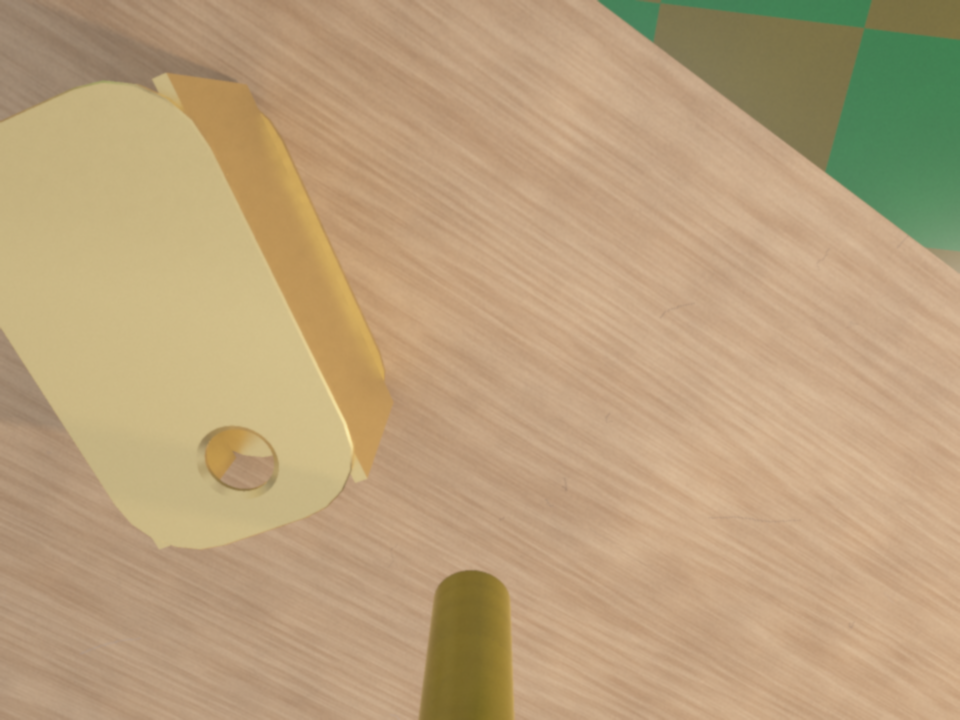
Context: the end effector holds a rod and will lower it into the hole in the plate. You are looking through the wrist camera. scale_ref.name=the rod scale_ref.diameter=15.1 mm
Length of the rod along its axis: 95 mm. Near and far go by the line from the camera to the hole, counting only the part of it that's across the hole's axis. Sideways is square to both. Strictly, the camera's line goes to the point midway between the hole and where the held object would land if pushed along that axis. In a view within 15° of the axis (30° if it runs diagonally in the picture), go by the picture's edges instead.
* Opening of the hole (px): (237, 463)
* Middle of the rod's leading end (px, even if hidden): (472, 595)
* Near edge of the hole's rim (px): (245, 433)
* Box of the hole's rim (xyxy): [202, 431, 272, 493]
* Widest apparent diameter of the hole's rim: 72 px
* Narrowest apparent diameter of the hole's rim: 60 px
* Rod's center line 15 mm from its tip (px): (469, 651)
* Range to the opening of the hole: 15.9 cm
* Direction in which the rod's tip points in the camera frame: [0.02, -0.34, 0.94]
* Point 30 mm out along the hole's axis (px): (177, 544)
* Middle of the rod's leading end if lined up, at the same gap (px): (199, 515)
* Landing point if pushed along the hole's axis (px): (474, 534)
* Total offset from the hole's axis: 55.0 mm
